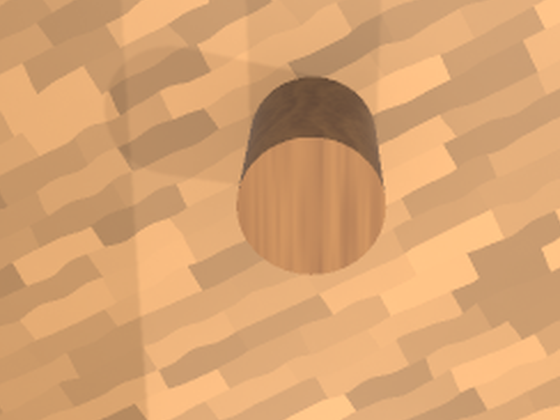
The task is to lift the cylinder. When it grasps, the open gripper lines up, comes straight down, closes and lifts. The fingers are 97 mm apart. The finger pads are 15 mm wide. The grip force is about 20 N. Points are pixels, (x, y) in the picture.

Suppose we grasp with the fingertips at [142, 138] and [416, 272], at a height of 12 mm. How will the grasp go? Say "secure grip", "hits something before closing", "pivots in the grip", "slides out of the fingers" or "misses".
slides out of the fingers
